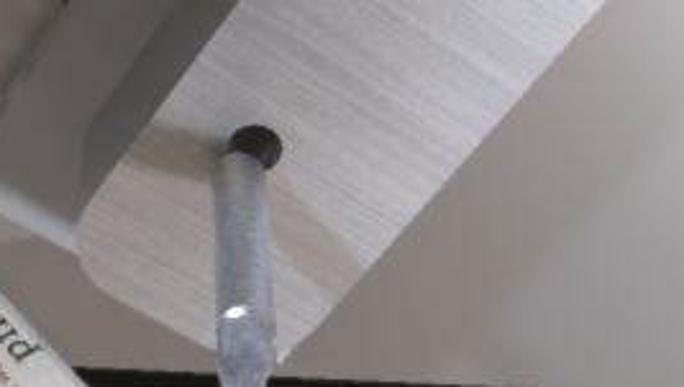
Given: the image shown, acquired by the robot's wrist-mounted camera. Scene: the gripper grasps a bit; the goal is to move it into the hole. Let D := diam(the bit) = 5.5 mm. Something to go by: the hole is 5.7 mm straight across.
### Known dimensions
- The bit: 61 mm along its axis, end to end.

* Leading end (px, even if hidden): [238, 173]
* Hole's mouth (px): [254, 149]
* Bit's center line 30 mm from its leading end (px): [247, 352]
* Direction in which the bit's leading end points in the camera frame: [-0.08, -0.65, 0.75]
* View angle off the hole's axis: 31 degrees
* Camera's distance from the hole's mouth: 17.7 cm
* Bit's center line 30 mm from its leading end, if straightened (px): [246, 353]
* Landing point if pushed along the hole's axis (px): [238, 167]
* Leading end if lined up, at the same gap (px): [255, 155]

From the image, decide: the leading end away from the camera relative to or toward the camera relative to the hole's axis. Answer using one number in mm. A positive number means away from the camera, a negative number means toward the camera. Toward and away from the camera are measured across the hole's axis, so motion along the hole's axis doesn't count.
+2

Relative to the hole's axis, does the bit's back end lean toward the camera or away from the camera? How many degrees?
0 degrees

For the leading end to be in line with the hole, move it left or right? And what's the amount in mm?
Right, 2 mm

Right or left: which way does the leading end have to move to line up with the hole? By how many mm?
Right, 2 mm

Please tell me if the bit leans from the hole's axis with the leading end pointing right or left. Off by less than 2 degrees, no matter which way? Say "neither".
neither
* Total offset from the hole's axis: 3 mm
